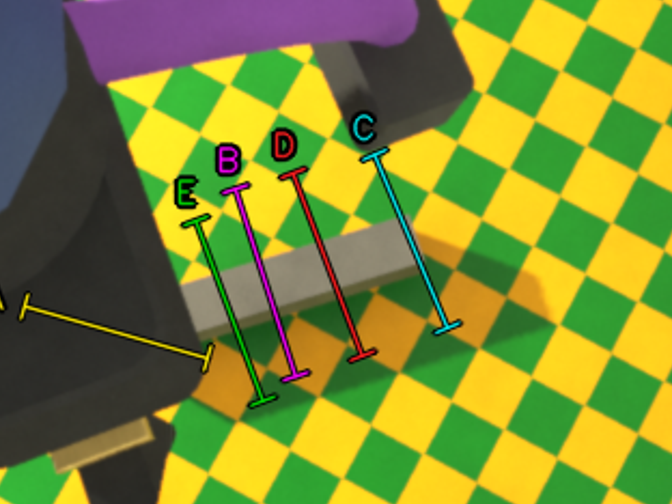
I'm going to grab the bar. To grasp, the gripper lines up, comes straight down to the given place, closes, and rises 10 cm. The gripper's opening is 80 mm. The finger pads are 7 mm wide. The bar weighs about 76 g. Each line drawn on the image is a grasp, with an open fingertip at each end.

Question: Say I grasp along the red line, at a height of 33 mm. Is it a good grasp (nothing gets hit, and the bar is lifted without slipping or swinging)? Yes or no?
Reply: No
